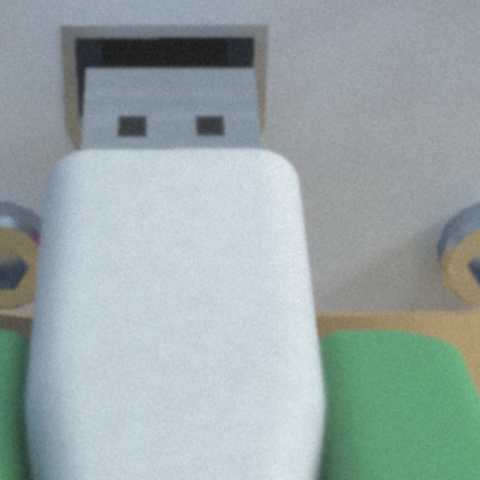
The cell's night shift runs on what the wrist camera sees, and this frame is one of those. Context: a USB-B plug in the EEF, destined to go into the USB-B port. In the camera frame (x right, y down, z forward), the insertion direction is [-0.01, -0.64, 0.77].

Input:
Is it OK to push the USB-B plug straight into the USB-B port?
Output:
Yes. It's lined up and straight, so push it straight in.
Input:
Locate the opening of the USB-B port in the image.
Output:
x=164, y=110
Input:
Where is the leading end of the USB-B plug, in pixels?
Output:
x=170, y=132
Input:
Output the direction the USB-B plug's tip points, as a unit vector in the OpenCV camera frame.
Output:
[-0.01, -0.64, 0.77]
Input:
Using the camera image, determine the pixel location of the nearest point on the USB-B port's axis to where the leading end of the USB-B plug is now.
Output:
x=165, y=128
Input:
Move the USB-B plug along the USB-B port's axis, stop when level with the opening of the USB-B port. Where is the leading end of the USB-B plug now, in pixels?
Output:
x=170, y=114
